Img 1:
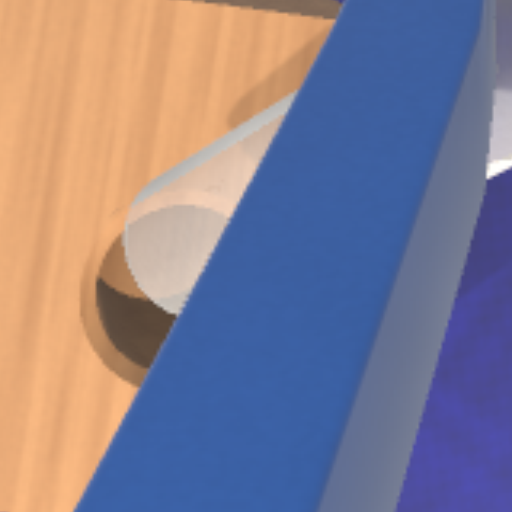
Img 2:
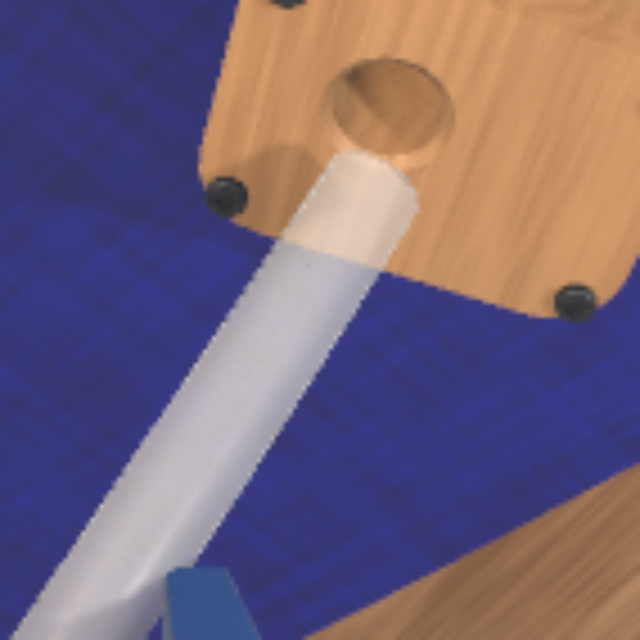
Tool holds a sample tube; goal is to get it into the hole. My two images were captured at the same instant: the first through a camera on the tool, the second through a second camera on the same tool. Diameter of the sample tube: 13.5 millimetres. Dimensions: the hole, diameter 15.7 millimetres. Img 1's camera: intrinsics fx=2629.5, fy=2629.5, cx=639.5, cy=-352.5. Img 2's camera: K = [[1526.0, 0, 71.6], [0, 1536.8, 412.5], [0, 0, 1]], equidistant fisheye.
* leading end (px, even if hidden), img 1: x=189, y=245
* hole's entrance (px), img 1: x=182, y=292
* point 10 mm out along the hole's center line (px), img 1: x=190, y=313
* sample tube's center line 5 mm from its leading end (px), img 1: x=213, y=231
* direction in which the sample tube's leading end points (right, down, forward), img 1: [-0.55, 0.41, 0.73]
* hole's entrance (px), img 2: x=387, y=115
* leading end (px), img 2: x=377, y=180
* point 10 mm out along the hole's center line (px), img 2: x=381, y=157
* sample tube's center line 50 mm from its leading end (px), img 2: x=183, y=480
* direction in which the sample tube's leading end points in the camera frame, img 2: [0.55, -0.79, 0.25]
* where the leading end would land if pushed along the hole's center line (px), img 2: x=382, y=148
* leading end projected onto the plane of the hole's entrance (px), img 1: x=182, y=231
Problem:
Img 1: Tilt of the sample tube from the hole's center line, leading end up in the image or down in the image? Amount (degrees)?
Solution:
down, 22°
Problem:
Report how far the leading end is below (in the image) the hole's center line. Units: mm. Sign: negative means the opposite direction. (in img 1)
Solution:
-5.6
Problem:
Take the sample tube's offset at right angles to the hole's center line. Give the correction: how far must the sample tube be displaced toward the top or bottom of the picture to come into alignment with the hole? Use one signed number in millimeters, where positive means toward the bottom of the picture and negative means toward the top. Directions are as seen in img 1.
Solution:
+5.6 mm
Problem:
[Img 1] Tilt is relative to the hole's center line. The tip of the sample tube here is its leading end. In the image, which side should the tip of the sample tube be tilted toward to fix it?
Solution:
Right
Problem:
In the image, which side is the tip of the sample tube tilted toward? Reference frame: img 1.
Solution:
Left
